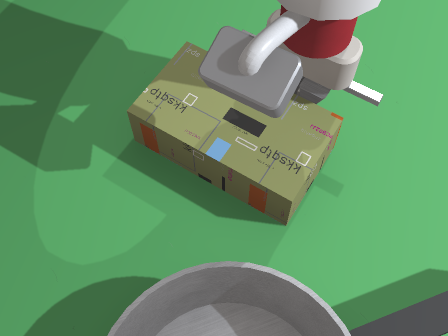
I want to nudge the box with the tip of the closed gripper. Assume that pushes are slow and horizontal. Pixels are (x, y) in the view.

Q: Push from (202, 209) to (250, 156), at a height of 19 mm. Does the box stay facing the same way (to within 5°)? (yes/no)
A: no
